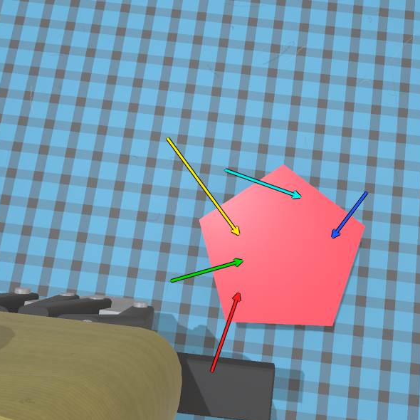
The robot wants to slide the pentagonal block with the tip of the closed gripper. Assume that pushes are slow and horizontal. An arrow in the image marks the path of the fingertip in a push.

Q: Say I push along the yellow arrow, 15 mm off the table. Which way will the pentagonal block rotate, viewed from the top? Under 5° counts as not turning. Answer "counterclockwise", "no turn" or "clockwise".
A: counterclockwise
